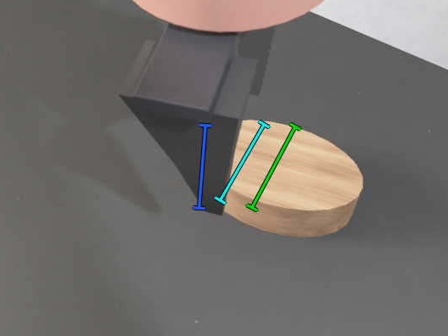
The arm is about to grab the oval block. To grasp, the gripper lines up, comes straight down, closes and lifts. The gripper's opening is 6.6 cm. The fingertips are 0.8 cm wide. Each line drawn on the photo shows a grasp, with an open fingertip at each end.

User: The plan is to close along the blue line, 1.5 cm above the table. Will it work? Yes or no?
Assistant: No
